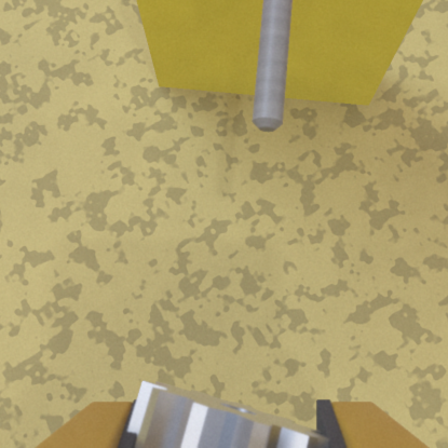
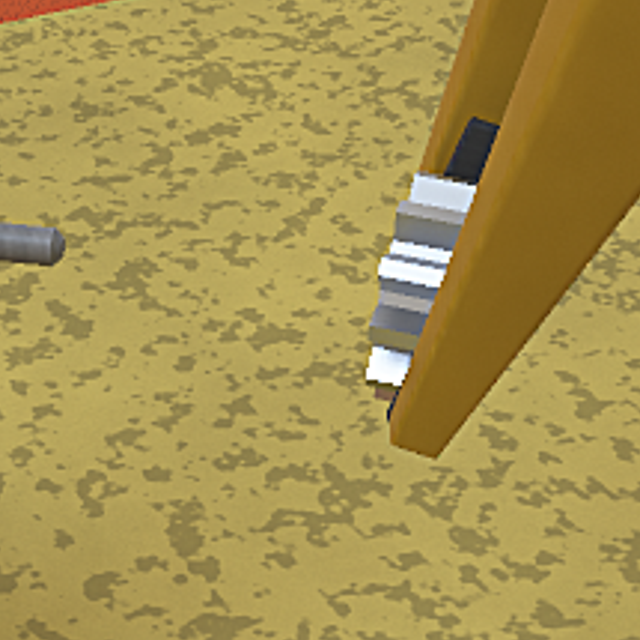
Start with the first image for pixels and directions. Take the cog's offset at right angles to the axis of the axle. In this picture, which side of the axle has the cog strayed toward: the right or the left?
It has strayed toward the left.
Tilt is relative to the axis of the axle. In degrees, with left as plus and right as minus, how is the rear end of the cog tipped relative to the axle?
+10°
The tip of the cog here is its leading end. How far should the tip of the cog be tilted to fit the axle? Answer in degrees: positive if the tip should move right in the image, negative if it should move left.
-10°
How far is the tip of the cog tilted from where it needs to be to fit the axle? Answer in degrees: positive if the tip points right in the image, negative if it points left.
+10°
